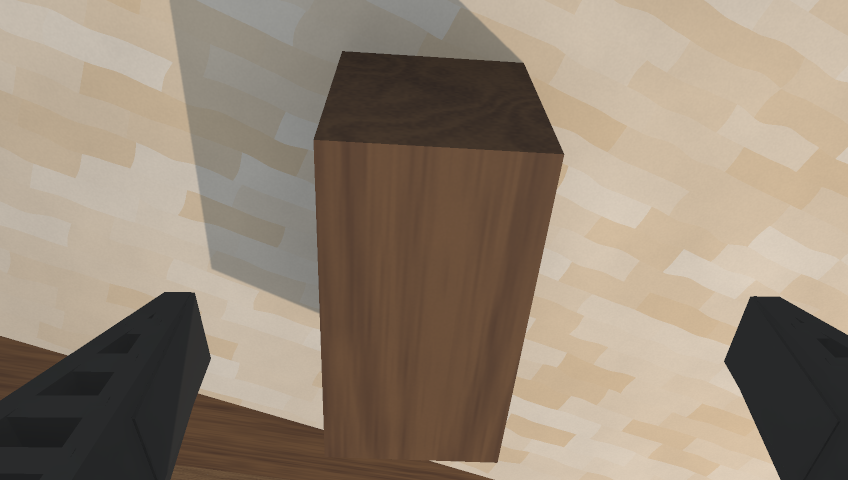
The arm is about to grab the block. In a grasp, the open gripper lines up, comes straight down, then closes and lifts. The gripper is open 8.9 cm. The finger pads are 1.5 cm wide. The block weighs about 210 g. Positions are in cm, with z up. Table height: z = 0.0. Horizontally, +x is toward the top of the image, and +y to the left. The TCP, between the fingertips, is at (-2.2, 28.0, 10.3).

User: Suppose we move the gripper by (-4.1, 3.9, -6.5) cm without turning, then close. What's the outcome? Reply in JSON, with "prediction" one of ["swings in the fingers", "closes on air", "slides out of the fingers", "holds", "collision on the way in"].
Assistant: {"prediction": "collision on the way in"}

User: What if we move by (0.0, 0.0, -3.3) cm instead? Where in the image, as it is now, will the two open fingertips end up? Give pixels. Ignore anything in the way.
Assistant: (248, 219) and (669, 223)

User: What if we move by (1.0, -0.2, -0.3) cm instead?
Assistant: (207, 264) and (754, 269)

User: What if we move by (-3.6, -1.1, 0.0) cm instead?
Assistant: (296, 463) and (739, 464)

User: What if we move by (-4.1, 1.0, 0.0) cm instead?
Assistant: (197, 478) and (633, 478)

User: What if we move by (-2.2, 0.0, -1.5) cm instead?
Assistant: (245, 357) and (675, 359)

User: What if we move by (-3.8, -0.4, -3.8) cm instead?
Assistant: (293, 337) and (646, 339)

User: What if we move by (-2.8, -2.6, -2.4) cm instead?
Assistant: (374, 344) and (767, 346)
